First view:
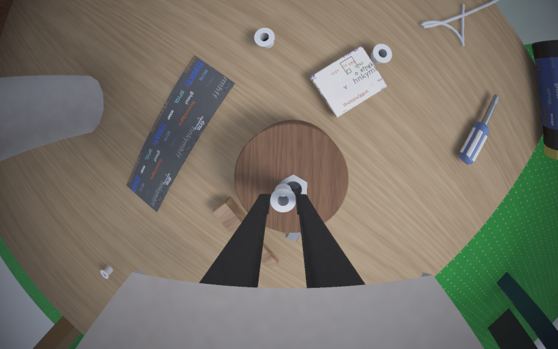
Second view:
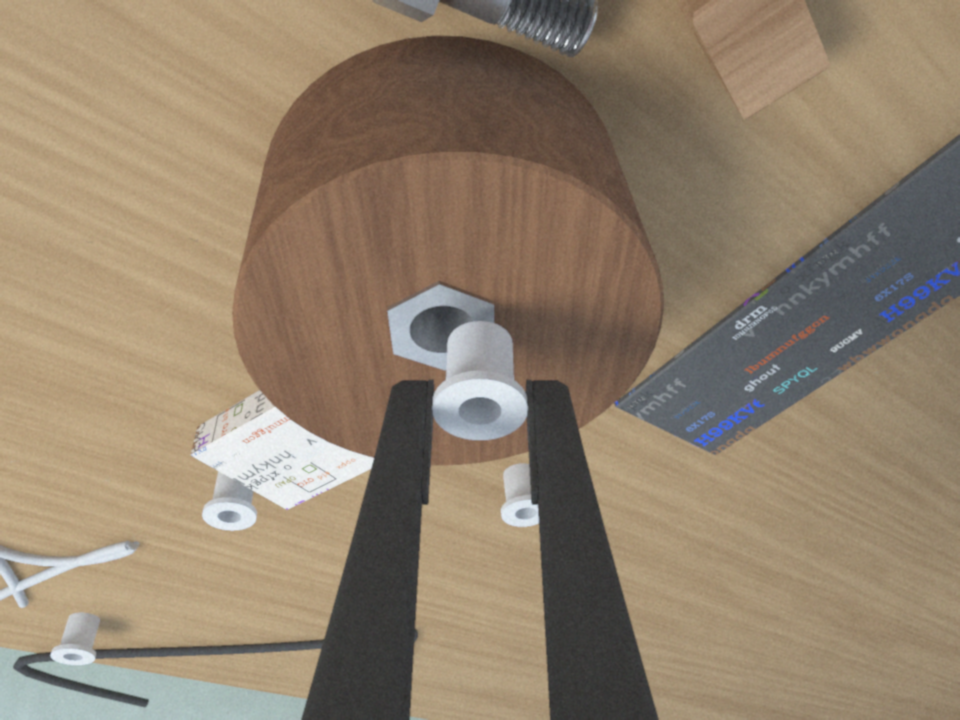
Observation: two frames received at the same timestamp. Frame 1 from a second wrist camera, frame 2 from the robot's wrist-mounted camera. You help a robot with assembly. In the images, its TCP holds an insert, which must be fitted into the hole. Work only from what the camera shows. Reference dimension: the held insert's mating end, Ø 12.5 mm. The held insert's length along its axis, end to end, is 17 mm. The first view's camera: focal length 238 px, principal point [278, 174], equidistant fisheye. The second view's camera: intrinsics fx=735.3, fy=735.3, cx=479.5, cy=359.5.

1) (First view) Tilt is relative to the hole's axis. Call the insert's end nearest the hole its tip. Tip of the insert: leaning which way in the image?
Left

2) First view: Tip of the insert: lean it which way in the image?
Right

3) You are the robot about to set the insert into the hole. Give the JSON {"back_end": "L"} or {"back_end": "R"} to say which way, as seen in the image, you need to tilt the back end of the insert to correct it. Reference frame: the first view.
{"back_end": "L"}

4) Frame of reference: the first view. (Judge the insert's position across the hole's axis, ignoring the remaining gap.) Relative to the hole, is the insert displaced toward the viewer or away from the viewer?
Away from the viewer

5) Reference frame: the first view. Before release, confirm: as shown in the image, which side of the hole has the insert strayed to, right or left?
Left

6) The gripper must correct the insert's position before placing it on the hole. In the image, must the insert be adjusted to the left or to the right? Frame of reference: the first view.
To the right

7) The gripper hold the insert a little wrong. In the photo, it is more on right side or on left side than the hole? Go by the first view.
Left side
